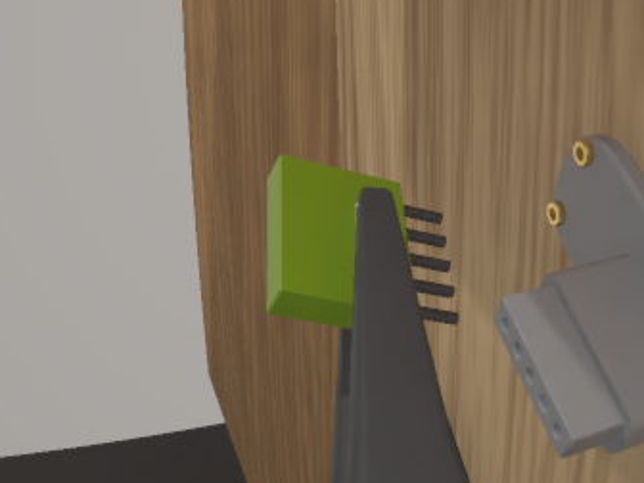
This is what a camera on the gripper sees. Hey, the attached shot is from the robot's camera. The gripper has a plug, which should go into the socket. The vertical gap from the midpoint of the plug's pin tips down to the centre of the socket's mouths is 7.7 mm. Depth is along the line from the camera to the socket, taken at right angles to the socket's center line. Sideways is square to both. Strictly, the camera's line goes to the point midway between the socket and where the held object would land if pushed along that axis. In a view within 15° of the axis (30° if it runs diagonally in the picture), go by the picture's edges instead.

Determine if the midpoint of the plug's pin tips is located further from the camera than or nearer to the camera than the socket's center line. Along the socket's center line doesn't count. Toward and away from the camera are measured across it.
further

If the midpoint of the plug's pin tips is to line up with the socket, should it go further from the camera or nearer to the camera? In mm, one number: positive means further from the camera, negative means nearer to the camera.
-3.9

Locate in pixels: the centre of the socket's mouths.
(530, 376)

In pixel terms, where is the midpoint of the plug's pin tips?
(447, 266)

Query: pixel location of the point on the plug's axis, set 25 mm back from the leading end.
(300, 235)

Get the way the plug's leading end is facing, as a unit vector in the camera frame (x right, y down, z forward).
[0.92, 0.27, 0.30]

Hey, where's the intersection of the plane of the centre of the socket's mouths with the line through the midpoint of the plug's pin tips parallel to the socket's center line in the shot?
(490, 257)
